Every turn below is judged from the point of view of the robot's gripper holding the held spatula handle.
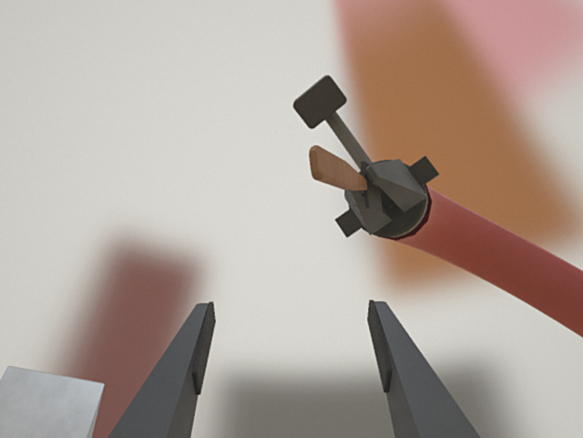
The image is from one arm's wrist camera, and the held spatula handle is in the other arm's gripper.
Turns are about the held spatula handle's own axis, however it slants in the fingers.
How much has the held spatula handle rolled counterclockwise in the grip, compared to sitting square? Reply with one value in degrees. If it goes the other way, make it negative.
27
